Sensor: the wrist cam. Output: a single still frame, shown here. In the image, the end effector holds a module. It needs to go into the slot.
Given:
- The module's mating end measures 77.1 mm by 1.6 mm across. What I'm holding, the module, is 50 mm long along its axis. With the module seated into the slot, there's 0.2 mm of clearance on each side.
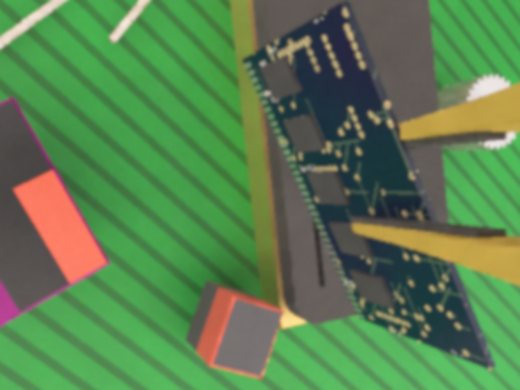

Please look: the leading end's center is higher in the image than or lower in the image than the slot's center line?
Lower
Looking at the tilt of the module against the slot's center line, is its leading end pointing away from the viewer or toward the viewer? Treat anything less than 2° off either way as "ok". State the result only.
ok
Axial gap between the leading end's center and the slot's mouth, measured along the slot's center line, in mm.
24.7 mm
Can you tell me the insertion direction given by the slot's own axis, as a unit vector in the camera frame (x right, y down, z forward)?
[-0.41, 0.00, 0.91]
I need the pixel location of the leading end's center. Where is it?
(304, 193)
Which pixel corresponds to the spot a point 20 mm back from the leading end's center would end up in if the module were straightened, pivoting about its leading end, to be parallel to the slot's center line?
(341, 195)
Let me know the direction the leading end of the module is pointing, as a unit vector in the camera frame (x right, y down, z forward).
[-0.43, 0.00, 0.90]
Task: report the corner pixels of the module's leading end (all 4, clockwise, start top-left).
(244, 65), (249, 63), (359, 309), (355, 312)
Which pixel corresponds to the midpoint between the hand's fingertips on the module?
(361, 184)
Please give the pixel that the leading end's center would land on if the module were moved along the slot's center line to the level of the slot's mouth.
(270, 192)
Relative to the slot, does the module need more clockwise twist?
Yes.
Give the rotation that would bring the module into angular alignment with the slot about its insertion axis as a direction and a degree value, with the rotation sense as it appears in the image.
clockwise 20 deg
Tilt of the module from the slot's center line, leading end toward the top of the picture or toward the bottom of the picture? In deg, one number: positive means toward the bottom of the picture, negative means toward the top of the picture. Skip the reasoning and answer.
0
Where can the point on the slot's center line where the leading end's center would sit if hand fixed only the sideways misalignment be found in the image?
(349, 164)
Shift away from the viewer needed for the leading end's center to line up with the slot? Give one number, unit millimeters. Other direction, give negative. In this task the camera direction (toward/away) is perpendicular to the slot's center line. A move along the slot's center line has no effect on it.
13.8
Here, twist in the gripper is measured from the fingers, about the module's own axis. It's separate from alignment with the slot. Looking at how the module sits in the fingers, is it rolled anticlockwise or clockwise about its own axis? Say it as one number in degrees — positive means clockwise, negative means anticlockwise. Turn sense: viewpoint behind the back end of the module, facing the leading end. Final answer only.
-27
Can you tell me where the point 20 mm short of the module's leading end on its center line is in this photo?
(343, 194)
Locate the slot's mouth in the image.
(310, 166)
